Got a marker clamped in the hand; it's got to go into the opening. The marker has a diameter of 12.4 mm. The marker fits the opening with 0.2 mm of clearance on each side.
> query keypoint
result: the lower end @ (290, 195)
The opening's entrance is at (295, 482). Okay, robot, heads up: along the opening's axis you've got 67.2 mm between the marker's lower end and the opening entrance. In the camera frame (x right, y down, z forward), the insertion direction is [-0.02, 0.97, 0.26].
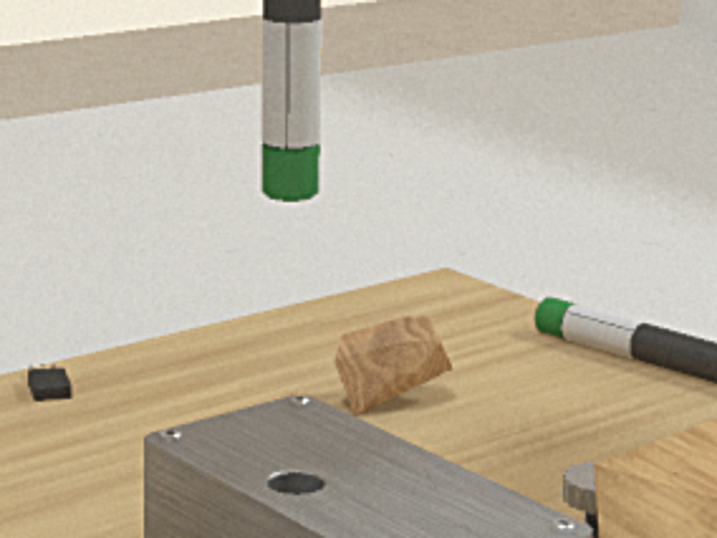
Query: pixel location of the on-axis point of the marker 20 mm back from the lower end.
(291, 103)
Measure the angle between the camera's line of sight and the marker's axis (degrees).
74°
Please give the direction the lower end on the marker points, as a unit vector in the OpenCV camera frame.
[-0.01, 0.97, 0.26]
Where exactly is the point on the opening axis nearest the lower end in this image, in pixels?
(300, 190)
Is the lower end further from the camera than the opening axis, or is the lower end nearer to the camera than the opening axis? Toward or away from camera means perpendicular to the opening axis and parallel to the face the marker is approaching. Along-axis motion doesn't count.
Nearer
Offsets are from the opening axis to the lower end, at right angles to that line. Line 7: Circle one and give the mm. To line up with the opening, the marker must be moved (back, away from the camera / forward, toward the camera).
Back, away from the camera, 3.5 mm
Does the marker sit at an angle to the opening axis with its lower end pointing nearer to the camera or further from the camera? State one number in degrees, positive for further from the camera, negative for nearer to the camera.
0
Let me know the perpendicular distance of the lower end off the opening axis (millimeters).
4.2 mm
